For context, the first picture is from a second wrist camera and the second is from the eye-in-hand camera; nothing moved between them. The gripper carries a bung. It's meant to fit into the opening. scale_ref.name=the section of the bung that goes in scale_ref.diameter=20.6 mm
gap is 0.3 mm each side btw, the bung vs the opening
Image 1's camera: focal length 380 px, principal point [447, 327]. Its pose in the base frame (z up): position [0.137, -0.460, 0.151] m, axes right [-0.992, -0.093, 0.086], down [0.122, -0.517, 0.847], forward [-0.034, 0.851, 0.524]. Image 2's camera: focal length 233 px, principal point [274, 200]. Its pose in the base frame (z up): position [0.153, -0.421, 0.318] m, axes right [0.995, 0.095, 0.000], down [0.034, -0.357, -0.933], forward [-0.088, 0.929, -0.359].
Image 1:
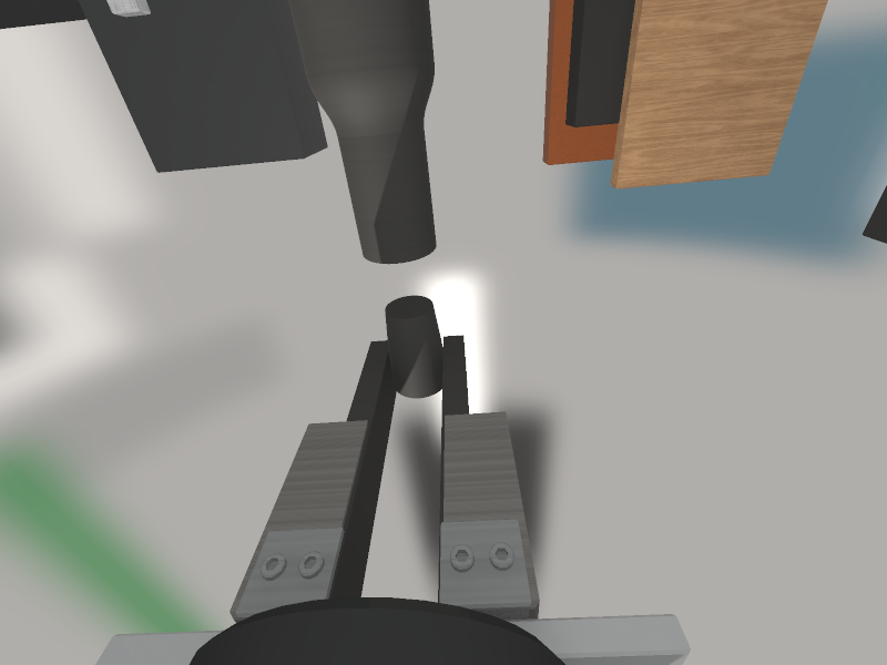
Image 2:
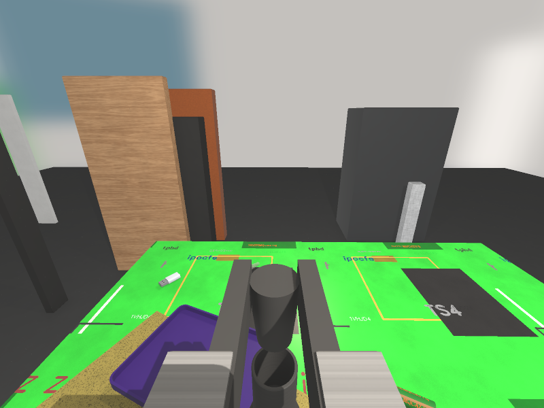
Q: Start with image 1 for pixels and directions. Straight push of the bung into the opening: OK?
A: Yes. It's lined up and straight, so slide it straight in.
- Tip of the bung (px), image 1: [409, 306]
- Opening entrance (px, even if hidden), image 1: [400, 250]
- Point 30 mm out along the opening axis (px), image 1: [412, 327]
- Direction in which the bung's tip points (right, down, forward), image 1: [-0.09, -0.85, -0.52]
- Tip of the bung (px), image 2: [274, 335]
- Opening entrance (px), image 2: [274, 364]
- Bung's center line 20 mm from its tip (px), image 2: [274, 303]
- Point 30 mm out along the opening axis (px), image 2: [274, 322]
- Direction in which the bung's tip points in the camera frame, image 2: [0.00, 0.93, 0.36]
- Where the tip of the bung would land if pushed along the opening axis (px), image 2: [274, 364]
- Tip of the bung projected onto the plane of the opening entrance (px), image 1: [400, 250]
